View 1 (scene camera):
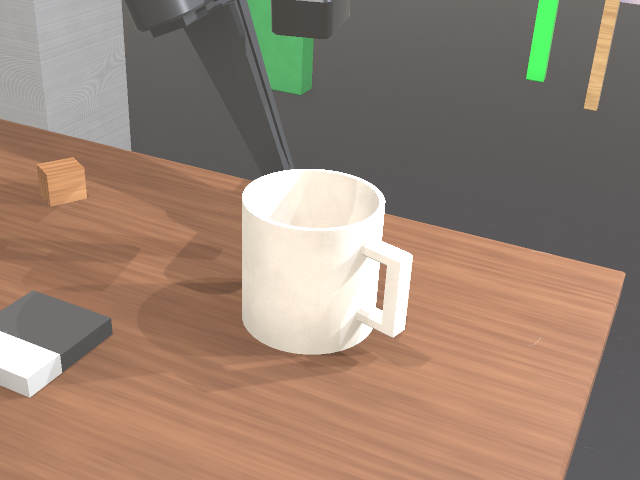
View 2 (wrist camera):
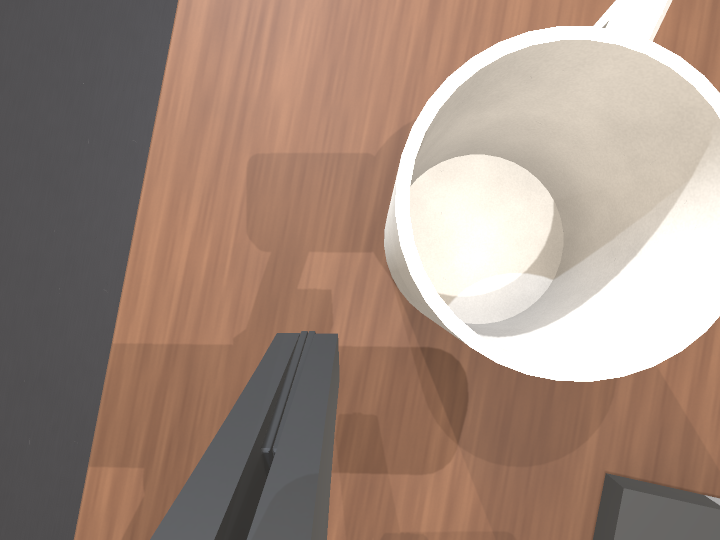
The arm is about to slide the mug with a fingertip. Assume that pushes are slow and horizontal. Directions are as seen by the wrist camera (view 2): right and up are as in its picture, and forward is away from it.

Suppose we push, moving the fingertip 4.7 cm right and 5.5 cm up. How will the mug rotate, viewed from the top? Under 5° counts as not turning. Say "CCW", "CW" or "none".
CW
